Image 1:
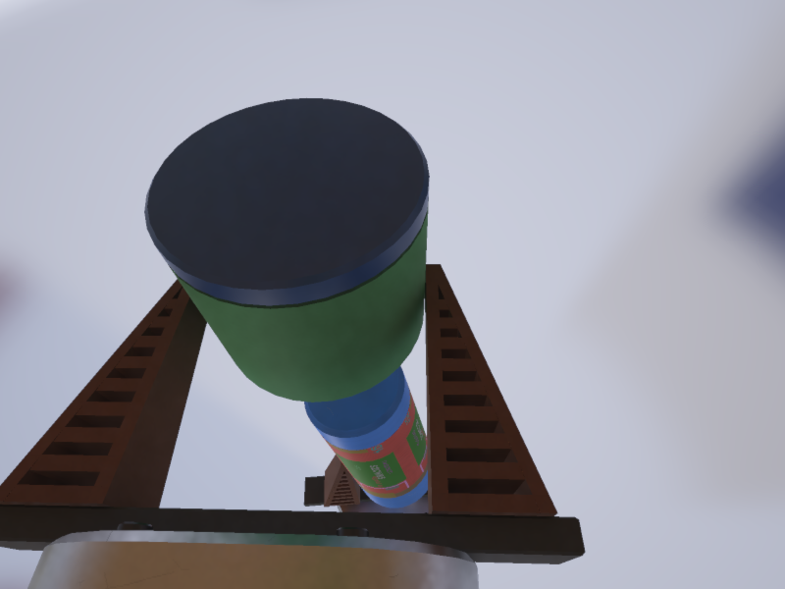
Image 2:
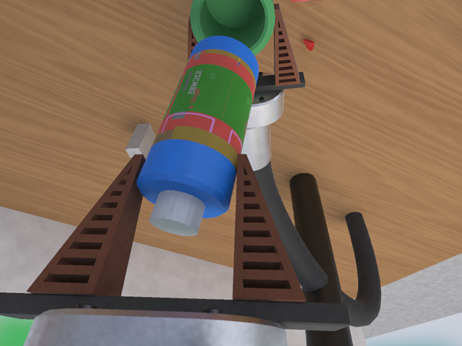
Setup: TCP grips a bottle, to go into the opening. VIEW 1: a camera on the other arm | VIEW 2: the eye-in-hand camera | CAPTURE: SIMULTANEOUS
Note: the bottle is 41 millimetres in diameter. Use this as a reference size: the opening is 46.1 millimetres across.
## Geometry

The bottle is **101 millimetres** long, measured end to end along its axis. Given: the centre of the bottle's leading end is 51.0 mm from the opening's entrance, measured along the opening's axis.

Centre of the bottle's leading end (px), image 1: (352, 385)
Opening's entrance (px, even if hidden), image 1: (325, 309)
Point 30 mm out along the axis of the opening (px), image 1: (338, 356)
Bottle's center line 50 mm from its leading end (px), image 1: (381, 438)
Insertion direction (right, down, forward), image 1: [-0.03, -0.59, -0.81]
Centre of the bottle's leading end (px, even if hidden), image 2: (224, 66)
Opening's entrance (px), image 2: (232, 23)
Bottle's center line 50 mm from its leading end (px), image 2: (204, 131)
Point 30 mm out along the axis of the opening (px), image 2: (230, 45)
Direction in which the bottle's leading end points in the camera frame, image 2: [0.20, -0.85, 0.49]
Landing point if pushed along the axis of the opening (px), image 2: (228, 25)
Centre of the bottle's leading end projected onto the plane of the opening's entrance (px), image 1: (334, 313)
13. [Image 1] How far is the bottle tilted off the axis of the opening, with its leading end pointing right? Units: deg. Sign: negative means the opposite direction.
-8
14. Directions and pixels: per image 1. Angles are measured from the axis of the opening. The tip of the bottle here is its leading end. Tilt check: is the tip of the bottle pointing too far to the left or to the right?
left
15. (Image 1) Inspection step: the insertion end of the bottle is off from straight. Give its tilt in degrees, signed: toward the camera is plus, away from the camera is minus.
-8°
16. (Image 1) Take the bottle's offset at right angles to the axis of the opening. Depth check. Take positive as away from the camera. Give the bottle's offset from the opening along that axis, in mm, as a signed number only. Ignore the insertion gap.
-2
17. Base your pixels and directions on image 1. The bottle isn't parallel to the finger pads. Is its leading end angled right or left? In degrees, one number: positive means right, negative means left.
-9
